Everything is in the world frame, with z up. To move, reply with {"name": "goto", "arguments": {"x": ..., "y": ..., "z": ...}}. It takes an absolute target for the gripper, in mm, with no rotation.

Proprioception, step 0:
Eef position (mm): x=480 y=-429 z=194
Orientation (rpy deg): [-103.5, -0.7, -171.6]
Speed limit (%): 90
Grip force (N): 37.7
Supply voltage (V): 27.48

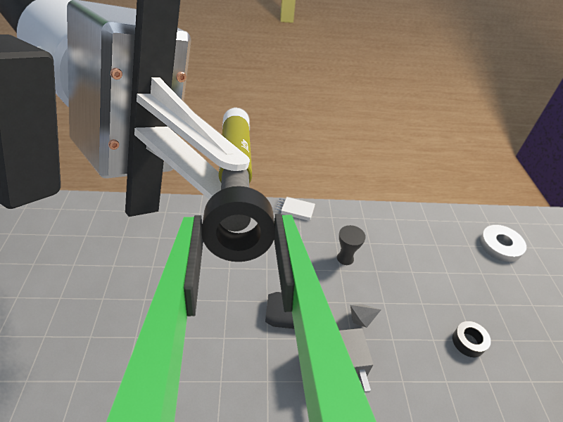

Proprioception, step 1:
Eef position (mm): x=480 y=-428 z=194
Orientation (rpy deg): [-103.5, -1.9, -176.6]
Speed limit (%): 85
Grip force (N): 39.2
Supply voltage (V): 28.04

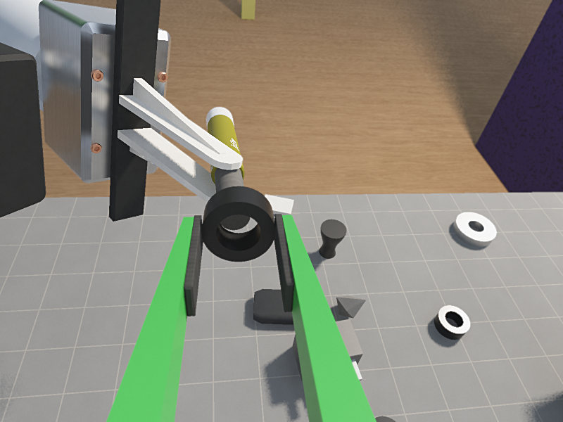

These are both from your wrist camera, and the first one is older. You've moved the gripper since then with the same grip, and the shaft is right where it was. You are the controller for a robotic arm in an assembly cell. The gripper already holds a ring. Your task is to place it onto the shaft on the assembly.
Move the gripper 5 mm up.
{"name": "goto", "arguments": {"x": 480, "y": -428, "z": 199}}
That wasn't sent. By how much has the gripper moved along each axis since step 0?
x=0 y=1 z=0
